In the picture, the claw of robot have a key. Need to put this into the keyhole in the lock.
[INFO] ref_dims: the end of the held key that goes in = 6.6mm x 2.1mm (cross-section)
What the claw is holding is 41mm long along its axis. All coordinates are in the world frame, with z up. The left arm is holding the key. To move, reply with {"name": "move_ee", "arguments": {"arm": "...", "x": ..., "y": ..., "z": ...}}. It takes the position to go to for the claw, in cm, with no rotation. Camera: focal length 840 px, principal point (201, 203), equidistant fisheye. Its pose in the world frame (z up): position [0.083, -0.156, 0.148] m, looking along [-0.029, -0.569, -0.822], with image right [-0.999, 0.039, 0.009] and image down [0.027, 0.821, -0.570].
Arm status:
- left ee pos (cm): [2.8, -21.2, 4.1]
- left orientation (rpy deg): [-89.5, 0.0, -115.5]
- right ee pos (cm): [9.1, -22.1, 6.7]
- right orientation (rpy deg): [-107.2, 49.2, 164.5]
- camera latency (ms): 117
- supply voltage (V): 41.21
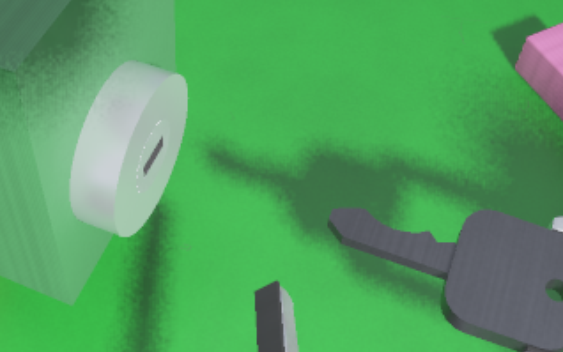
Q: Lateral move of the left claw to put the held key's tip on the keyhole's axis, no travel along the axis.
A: {"name": "move_ee", "arguments": {"arm": "left", "x": 2.8, "y": -21.2, "z": 4.1}}

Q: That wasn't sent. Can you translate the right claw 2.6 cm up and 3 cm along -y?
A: {"name": "move_ee", "arguments": {"arm": "right", "x": 9.1, "y": -25.1, "z": 9.3}}
